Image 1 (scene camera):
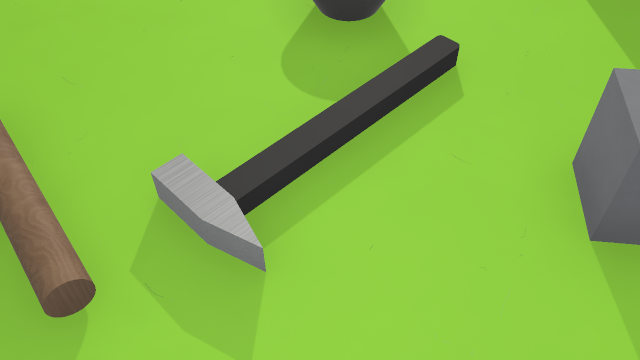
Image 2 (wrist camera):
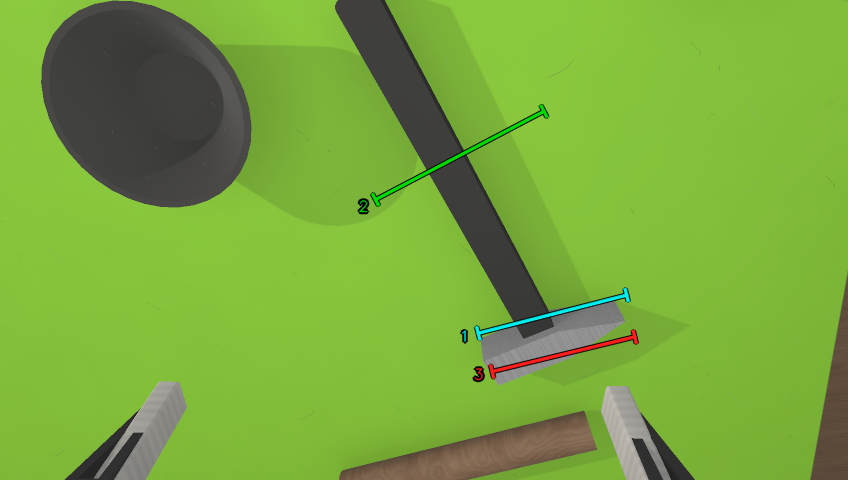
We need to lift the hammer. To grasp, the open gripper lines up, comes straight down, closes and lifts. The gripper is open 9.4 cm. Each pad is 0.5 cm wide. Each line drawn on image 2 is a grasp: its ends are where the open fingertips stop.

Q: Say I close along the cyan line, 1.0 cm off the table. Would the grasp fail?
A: No.
